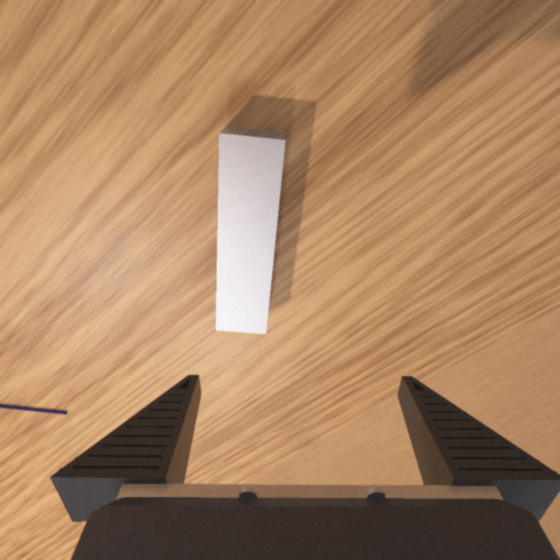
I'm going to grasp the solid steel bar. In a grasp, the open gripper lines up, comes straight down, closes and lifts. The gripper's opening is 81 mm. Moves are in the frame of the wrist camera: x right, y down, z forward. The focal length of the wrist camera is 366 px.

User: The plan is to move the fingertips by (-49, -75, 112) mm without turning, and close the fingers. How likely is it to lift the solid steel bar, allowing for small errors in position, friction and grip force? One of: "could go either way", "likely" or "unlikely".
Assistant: could go either way

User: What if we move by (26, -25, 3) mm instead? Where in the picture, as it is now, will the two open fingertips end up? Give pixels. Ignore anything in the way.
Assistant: (264, 321) and (458, 323)

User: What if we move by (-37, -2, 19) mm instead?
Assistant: (128, 368) and (305, 369)
